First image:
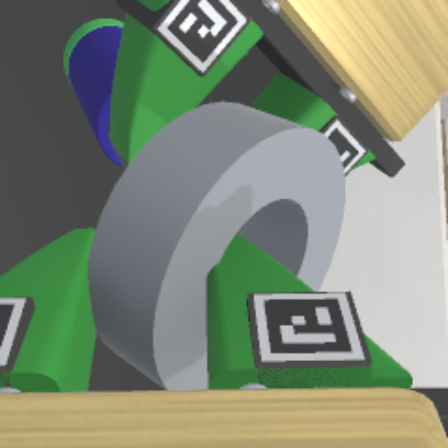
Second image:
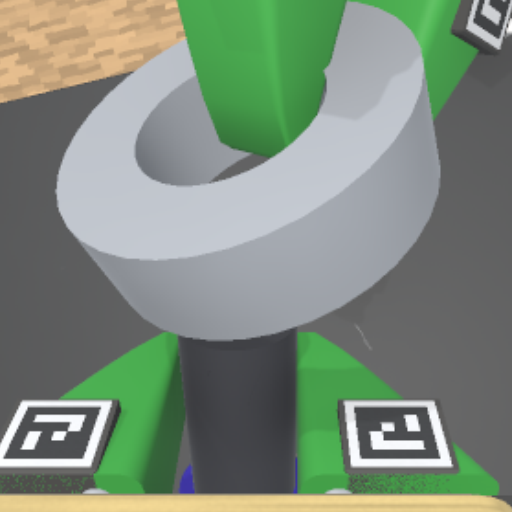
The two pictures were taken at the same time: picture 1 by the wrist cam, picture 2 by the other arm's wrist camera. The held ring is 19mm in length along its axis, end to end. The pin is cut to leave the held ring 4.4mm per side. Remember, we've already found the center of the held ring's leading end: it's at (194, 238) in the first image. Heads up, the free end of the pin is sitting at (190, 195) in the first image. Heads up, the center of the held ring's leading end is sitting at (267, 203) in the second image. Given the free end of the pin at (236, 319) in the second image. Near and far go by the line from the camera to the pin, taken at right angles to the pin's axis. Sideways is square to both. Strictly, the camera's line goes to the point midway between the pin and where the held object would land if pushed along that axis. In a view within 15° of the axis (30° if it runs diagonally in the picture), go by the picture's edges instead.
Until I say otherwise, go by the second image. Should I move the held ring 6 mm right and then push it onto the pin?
Not yet. That move goes the wrong way. Swing the held ring's rear end 20° right and 21° farther from the camera, pivoting on its leading end. Shift the held ring 6 mm left. Then slide it straight on.
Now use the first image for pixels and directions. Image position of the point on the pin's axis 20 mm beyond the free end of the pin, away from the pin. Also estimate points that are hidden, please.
(217, 237)
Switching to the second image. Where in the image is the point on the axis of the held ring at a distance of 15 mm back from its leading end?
(236, 134)
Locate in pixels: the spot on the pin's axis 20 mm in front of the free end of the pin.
(232, 220)
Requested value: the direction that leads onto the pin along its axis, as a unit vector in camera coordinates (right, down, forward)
[0.00, 0.84, 0.55]
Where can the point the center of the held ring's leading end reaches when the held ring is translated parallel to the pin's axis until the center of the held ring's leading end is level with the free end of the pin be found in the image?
(269, 312)
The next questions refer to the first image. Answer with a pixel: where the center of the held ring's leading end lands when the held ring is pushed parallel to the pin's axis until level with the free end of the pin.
(166, 189)
